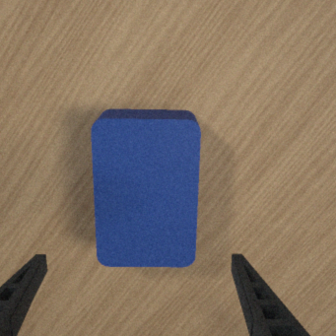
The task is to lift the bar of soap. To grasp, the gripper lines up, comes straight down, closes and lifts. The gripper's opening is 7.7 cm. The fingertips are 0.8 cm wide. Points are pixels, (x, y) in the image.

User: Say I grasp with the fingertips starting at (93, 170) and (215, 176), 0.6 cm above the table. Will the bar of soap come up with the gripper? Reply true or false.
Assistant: true
